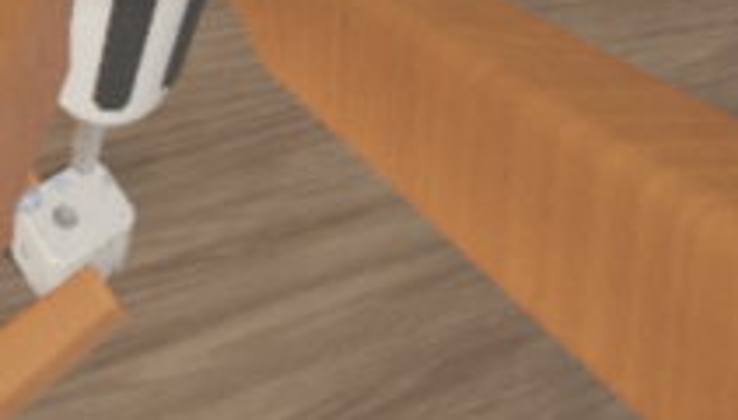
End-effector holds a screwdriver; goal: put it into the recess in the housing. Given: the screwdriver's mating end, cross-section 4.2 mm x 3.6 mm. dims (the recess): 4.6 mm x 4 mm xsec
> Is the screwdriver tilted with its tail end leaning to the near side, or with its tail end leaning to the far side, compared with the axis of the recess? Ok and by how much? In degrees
Near side, 9°
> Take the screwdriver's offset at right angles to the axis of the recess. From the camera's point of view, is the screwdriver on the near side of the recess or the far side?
The far side.
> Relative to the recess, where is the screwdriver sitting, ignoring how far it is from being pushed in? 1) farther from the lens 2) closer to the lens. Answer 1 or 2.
1
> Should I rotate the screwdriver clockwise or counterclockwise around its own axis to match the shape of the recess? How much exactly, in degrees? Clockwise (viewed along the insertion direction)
Unclear from this view: probably between 8° clockwise and 24° counterclockwise. A closer look or another angle would help.
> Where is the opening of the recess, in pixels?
(65, 216)
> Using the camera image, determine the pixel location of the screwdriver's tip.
(83, 164)
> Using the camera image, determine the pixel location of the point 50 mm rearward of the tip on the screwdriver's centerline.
(109, 42)
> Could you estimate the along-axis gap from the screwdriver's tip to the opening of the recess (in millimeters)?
16.9 mm
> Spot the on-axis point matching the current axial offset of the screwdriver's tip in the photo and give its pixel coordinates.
(73, 170)
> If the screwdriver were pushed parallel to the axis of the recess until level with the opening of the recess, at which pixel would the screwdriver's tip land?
(74, 210)
